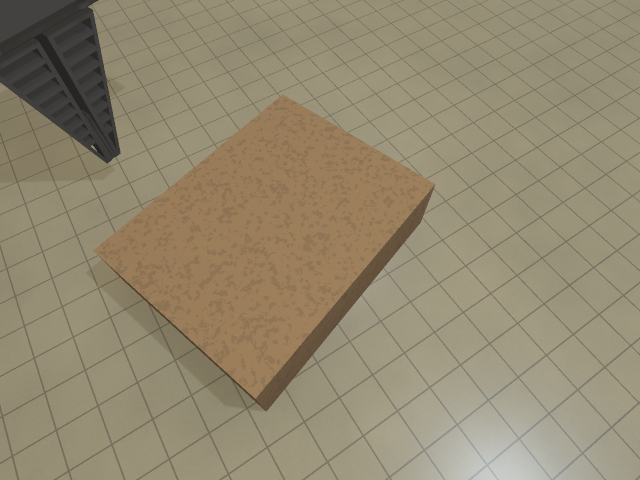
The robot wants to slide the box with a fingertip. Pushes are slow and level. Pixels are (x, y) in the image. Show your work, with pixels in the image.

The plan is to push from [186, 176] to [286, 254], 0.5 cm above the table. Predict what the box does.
Center of mass: [275, 235]
Looking along the push, its line passes 0.1 cm right of the center of mass.
That leaves almost no lever to turn it.
Answer: It slides along with almost no turn.
